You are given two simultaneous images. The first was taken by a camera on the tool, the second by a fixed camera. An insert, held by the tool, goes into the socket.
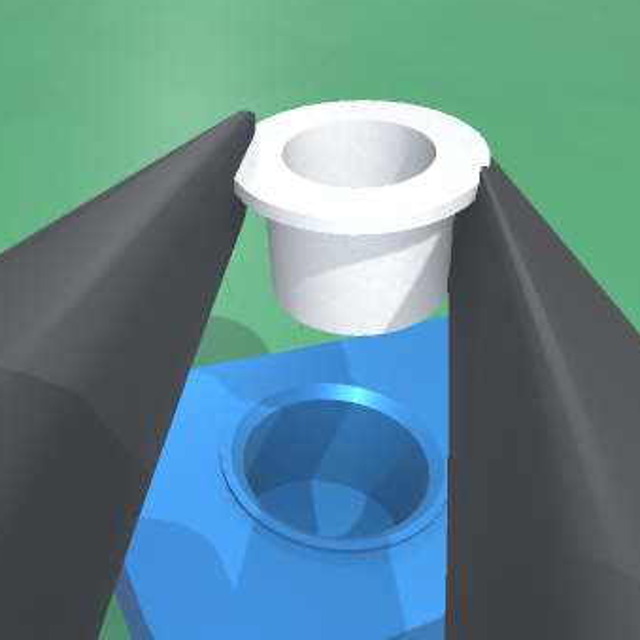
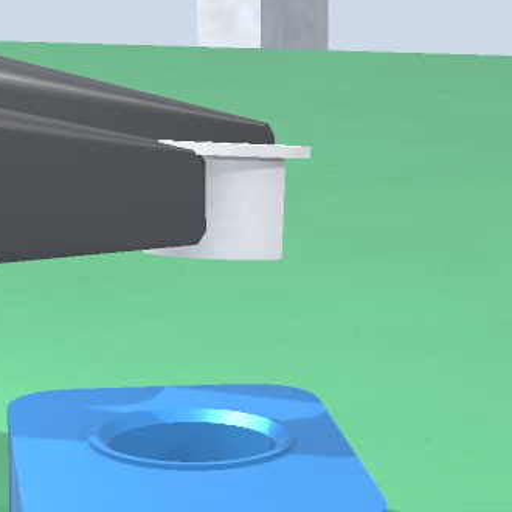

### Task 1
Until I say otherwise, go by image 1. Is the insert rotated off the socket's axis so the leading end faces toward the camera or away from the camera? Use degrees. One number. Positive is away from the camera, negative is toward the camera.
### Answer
1

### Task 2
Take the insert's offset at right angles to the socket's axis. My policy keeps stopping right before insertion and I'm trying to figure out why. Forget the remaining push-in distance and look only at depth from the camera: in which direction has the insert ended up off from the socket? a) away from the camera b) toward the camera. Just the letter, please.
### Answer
a

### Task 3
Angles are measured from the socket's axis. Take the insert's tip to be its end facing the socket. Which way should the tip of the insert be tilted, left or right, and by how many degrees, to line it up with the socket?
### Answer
Left, 9 degrees
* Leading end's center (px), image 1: (361, 279)
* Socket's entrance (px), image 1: (338, 455)
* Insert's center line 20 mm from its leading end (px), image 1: (359, 150)
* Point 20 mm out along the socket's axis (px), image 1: (357, 366)
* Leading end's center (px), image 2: (212, 255)
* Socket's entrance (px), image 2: (191, 434)
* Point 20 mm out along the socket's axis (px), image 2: (190, 326)
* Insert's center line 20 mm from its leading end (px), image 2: (216, 143)
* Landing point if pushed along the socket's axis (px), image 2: (214, 434)
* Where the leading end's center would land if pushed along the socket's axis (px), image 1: (330, 437)
